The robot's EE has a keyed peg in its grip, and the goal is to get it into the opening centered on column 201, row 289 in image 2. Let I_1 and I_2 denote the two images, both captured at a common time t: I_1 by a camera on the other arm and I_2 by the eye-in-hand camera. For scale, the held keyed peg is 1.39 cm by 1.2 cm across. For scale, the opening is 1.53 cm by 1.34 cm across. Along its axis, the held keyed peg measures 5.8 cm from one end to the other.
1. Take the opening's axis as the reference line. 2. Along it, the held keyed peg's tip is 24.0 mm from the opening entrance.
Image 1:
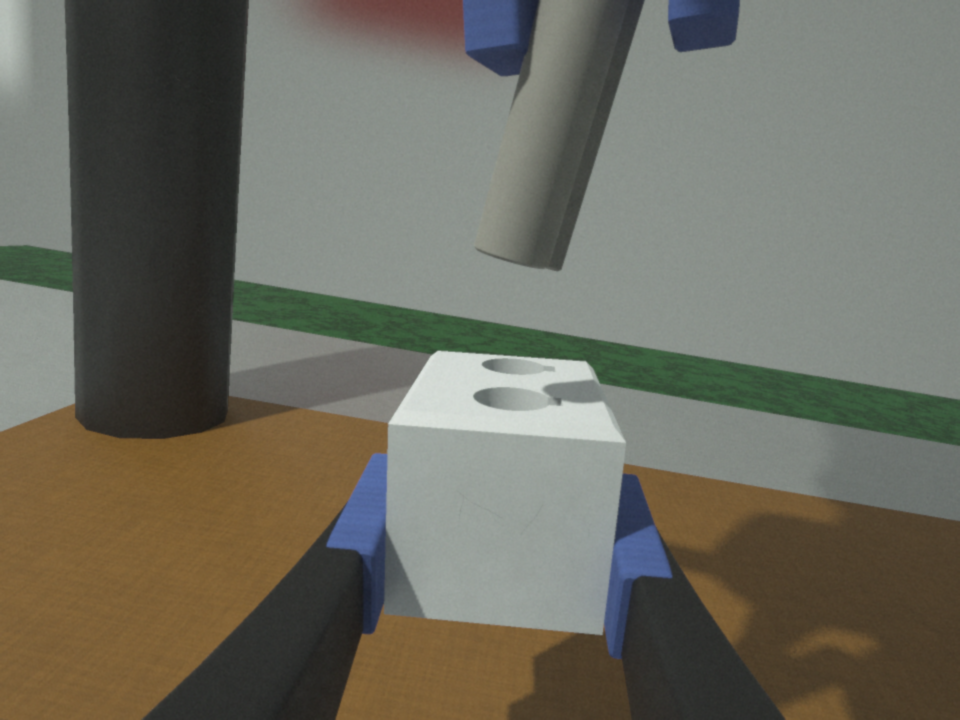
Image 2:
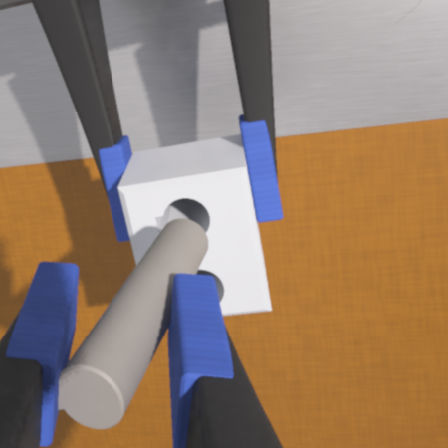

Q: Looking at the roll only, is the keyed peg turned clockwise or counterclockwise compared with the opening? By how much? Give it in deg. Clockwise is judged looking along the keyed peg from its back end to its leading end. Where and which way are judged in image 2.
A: Counterclockwise, 12 degrees
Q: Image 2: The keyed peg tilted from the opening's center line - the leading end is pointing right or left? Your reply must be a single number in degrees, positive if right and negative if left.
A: +12
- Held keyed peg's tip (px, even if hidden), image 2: (184, 240)
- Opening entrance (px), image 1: (513, 366)
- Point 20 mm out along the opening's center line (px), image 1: (520, 269)
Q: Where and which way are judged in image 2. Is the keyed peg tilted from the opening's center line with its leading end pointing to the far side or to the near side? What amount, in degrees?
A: Near side, 2 degrees
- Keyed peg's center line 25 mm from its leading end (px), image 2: (153, 292)
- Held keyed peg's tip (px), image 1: (510, 258)
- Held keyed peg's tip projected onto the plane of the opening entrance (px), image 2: (189, 203)
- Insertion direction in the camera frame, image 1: [-0.06, 0.97, 0.24]
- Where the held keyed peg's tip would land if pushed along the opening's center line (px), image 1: (500, 406)
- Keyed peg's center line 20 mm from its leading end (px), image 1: (548, 125)
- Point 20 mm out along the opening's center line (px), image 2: (199, 328)
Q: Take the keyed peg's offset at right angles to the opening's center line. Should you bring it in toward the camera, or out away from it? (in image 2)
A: Out away from it
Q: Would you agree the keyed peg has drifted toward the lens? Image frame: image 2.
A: Yes
